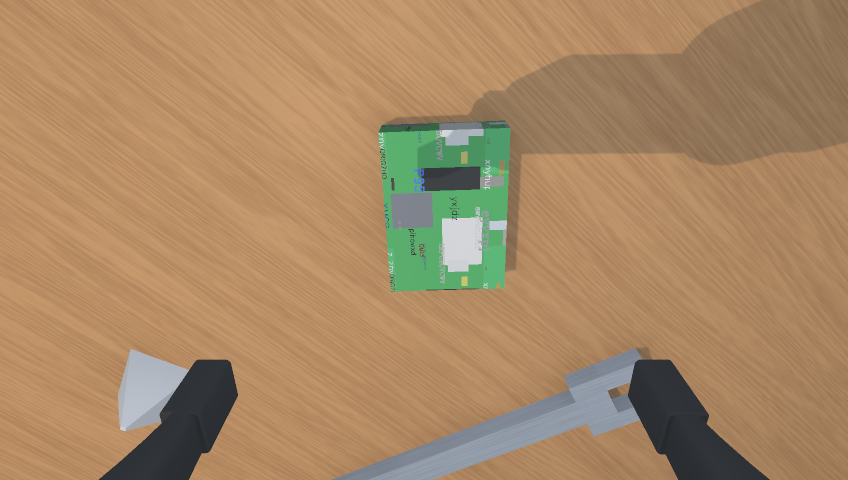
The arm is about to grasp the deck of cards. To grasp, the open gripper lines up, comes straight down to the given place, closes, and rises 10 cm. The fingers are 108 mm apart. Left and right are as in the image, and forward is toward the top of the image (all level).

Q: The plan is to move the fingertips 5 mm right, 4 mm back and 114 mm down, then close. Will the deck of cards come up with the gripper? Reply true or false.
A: false

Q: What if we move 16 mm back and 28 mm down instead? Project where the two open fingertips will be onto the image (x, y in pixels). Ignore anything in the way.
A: (273, 358) and (590, 358)

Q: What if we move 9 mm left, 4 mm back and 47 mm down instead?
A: (259, 298) and (553, 297)

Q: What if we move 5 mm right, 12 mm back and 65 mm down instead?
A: (312, 292) and (578, 291)

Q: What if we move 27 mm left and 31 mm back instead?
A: (163, 457) and (520, 458)
